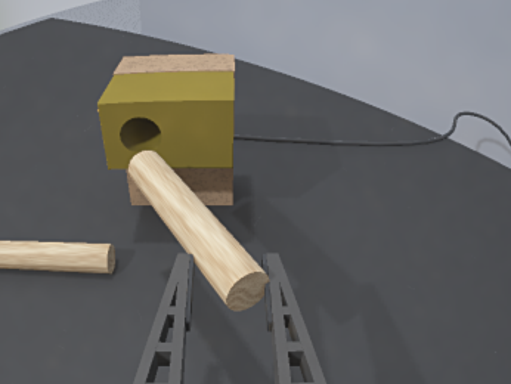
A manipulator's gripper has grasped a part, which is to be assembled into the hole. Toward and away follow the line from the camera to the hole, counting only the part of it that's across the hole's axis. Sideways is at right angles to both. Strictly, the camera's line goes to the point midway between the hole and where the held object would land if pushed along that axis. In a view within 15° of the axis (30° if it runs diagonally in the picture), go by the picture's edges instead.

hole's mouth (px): [140, 135]
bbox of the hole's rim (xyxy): [119, 117, 161, 153]
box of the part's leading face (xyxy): [128, 150, 161, 182]
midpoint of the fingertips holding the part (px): [228, 258]
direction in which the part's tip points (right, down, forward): [-0.48, -0.61, 0.63]
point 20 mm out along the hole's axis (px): [133, 156]
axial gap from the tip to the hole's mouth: 20.2 mm
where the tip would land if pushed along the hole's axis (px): [151, 145]

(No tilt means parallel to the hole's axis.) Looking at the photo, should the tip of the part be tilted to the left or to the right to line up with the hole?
To the right.

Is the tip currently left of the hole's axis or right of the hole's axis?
right

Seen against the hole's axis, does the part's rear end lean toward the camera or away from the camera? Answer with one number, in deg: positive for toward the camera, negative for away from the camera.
13

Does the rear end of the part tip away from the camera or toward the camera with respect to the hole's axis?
toward

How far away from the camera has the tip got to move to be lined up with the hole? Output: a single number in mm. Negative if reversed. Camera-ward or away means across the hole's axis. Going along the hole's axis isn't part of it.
-3.6

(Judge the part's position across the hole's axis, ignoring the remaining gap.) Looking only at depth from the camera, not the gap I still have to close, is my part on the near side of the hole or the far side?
It's on the far side.
